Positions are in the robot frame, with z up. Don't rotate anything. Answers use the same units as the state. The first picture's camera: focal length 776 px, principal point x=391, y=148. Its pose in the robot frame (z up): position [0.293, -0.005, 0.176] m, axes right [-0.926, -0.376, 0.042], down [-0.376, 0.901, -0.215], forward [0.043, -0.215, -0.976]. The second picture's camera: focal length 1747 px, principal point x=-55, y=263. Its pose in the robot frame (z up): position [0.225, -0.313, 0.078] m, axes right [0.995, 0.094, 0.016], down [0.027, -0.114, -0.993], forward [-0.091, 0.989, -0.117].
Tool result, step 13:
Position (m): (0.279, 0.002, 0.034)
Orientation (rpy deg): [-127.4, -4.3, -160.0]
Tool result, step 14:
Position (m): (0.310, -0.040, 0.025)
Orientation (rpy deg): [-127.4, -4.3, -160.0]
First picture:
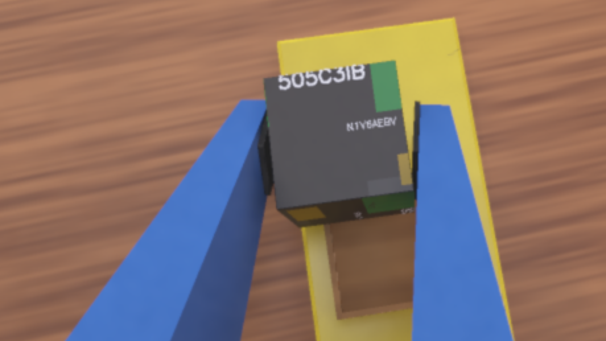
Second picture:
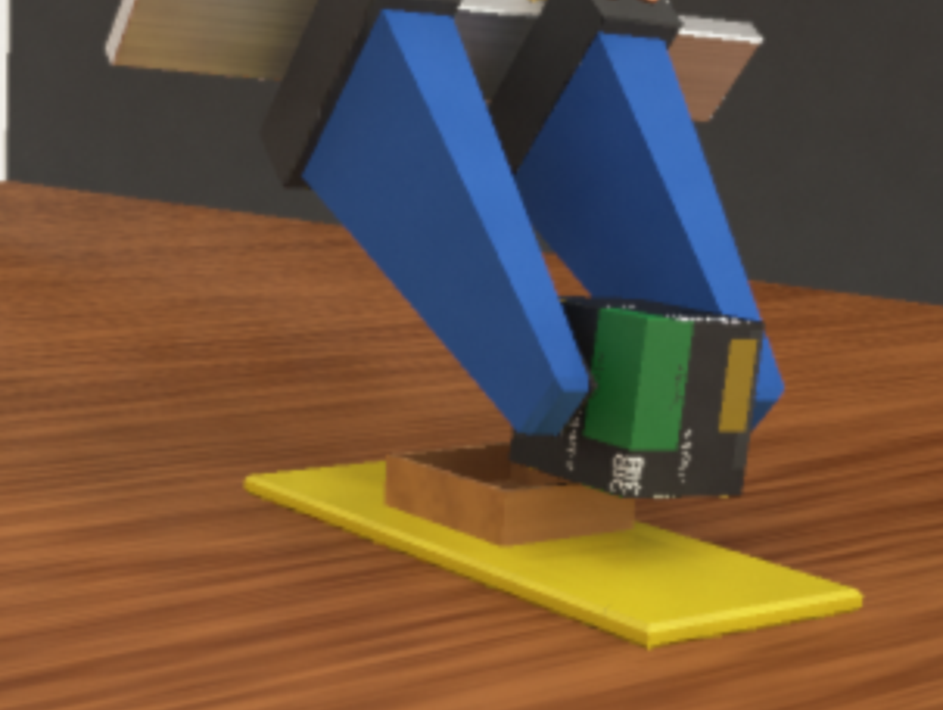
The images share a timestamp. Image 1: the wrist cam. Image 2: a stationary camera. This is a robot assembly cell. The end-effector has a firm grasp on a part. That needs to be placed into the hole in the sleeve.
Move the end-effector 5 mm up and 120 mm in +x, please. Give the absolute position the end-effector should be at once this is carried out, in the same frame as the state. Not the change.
(0.430, -0.040, 0.030)

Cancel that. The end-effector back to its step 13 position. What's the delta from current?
(-0.031, 0.042, 0.009)
